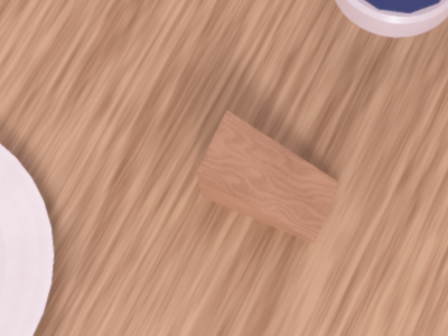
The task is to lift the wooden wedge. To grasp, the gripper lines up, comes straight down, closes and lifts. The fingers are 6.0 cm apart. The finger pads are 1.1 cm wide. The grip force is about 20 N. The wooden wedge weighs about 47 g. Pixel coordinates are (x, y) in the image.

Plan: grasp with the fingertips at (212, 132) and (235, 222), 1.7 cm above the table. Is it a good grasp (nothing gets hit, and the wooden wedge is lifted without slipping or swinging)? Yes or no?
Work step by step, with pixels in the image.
Way in: clear.
The fingers overlap it by 2.8 cm from their tips.
They meet a corner or a slope.
That's too steep for friction to hold.
Answer: No
